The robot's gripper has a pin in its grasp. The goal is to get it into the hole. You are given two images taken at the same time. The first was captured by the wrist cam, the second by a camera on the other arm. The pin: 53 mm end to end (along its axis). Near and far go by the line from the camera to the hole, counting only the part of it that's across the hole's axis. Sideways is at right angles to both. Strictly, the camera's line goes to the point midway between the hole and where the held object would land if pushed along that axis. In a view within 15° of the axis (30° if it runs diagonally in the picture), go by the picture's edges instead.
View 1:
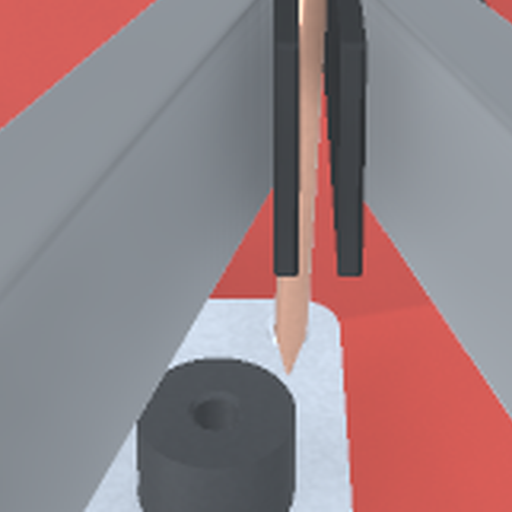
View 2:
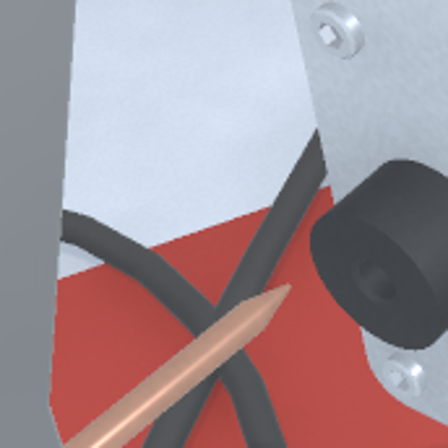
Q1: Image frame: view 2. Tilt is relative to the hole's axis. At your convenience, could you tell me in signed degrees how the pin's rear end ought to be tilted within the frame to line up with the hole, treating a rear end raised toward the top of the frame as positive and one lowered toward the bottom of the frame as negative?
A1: -2°
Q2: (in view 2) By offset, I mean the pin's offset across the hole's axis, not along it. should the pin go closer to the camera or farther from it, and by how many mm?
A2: closer to the camera, 4 mm
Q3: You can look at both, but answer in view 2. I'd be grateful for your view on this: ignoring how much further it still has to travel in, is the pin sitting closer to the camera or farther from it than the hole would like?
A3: farther
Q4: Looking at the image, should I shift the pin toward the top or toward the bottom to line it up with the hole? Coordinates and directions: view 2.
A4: Shift it toward the bottom of the image.
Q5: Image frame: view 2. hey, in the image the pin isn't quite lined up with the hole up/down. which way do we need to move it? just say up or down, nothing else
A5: down
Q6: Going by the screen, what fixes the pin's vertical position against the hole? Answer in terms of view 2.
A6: Bring it lower
